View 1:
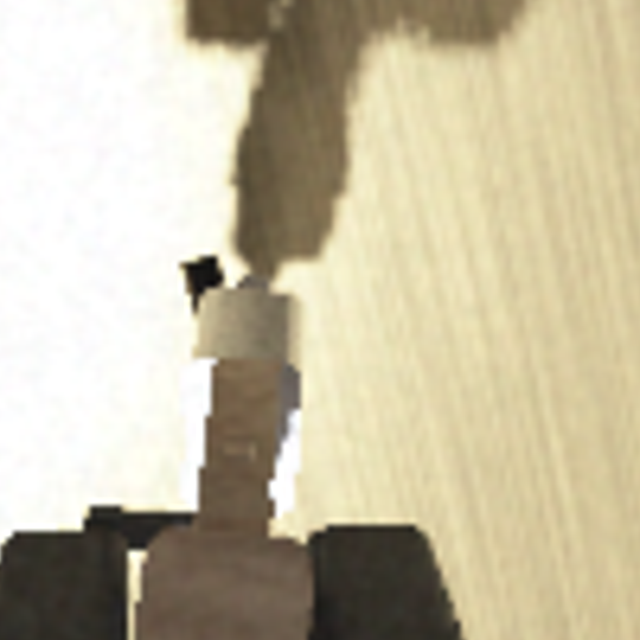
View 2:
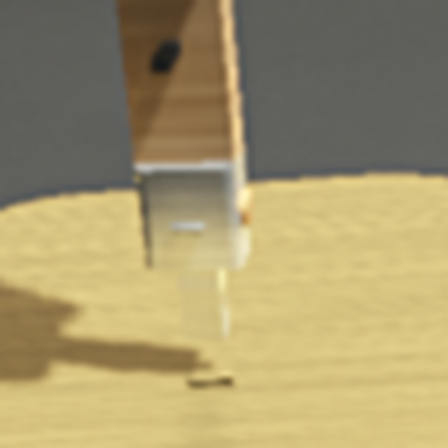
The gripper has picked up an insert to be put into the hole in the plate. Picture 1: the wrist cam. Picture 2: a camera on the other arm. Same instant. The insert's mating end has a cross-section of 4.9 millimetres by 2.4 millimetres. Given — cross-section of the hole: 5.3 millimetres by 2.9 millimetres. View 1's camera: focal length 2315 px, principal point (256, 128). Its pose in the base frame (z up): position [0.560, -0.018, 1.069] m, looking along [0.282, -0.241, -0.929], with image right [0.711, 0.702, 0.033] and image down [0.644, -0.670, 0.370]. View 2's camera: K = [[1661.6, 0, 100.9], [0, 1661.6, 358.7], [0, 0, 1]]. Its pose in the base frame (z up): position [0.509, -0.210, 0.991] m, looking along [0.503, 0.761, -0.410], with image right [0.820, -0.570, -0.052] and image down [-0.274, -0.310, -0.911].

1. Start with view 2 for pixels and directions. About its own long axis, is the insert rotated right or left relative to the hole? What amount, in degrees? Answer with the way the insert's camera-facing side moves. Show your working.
Across its tip, its midline runs from (186, 334) to (227, 335)
Matched to the hole, that would run from (185, 337) to (227, 332)
So it's rolled about 17° left
Final answer: Left, 17°

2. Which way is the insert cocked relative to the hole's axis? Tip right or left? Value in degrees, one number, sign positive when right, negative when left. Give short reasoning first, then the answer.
Tip at (206, 335)
30 mm back along its center line: (181, 88)
If it were straight, that would be at (199, 82)
The difference has a component of 17.6 px left
At about 9.23 px/mm, that's 17.6 / 9.23 = 1.9 mm
Its back end leans asin(1.9 / 30) = 4° that way, so its tip points right
Final answer: 4

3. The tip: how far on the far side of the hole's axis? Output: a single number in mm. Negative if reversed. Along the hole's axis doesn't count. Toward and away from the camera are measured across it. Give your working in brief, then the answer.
View 2: tip at (206, 335), hole at (209, 381)
View 1: tip at (253, 305), hole at (207, 289)
Let g be the gap along the axis, d the offset away from view 2's camera, and s the offset to the right in view 2
s ≈ -0.2 mm
In view 2 it looks 5.4 mm out along the axis: 0.91 g + 0.42 d = 5.4
In view 1 it looks 3.4 mm across the axis (right is positive): 0.99 d + 0.12 s = 3.4
Solving: g = 4.3 mm, d = 3.5 mm
Final answer: 3.5

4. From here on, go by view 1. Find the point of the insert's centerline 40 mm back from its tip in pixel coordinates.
(229, 573)

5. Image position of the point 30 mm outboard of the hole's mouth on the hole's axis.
(213, 491)

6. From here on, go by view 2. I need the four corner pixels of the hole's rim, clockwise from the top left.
(185, 377), (231, 374), (234, 385), (188, 388)

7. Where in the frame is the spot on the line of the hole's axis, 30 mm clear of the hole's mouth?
(202, 130)

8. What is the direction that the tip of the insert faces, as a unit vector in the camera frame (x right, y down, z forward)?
[0.12, 0.88, 0.46]

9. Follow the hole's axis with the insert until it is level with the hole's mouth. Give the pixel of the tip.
(207, 369)

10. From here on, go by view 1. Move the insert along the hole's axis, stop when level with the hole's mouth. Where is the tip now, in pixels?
(251, 280)
